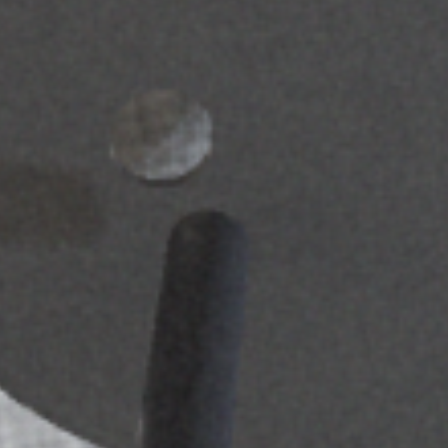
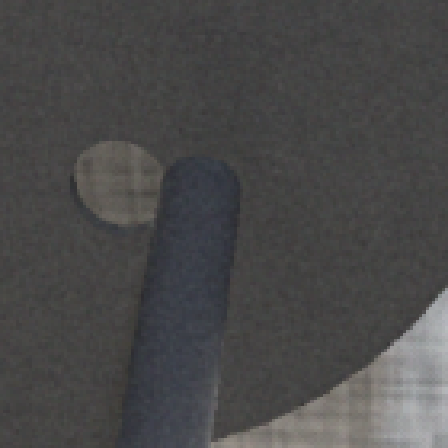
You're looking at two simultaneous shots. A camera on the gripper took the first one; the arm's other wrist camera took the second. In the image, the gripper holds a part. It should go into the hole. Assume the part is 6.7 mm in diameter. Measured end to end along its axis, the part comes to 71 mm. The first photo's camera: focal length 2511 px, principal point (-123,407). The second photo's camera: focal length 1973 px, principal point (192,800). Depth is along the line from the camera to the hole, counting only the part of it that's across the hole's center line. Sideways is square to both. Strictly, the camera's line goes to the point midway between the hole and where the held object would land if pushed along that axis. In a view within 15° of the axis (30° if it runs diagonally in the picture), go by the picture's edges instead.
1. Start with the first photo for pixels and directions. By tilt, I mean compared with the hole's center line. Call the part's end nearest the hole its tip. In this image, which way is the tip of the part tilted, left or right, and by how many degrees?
Right, 8 degrees
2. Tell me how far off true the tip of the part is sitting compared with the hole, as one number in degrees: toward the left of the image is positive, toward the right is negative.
-8°
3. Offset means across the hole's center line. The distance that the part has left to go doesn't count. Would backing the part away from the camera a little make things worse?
Yes
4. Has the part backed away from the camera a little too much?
Yes
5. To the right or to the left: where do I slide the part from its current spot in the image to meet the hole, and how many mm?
To the left, 2.3 mm
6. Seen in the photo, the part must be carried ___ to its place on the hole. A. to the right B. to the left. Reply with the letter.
B
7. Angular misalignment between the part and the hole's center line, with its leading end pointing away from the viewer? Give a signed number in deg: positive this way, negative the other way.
-4
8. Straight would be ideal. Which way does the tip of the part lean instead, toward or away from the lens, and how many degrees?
Toward the lens, 4°
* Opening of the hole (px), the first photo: (162,139)
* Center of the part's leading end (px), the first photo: (208,247)
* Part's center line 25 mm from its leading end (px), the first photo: (189,400)
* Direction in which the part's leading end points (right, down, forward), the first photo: [0.17, -0.50, 0.85]
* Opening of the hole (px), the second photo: (119,189)
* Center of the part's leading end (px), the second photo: (200,192)
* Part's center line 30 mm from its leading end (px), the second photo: (166,423)
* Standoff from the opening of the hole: 5.4 mm
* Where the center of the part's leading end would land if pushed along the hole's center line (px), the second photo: (210,164)
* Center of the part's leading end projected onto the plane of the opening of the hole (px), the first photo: (204,223)
